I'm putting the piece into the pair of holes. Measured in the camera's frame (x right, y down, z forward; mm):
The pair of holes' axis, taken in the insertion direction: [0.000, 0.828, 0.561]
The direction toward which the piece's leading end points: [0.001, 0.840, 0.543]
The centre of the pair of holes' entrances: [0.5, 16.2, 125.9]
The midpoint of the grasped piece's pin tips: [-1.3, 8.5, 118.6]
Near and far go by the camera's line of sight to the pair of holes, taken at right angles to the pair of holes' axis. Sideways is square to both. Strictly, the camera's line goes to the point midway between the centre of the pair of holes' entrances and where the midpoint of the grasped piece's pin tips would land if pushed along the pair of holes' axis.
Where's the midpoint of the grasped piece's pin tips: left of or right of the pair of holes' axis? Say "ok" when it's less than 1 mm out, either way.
left
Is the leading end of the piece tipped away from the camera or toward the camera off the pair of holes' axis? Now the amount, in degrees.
toward, 1°
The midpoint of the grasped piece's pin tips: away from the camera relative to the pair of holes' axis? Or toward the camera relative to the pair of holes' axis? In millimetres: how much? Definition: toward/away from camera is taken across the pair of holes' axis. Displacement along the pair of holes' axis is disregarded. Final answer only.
toward, 1.8 mm
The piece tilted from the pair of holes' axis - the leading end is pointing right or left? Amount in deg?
0°
